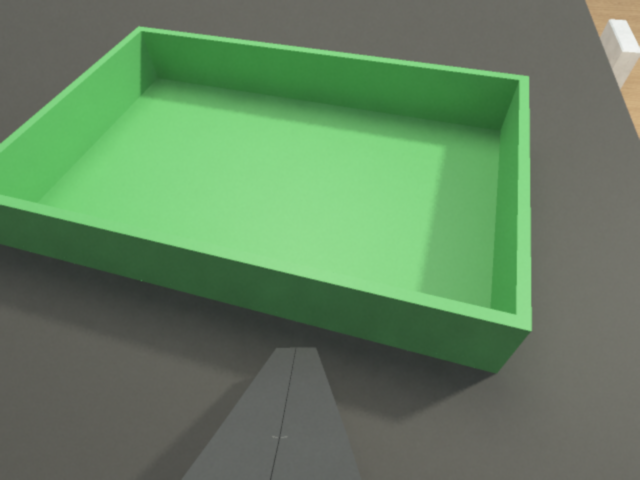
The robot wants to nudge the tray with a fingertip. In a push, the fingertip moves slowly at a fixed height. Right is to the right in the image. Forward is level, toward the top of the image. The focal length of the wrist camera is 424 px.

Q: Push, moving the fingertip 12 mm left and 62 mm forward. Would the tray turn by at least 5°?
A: No.

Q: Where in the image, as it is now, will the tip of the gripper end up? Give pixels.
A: [273, 217]

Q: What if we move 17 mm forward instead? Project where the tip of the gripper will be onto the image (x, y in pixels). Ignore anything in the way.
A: [298, 315]
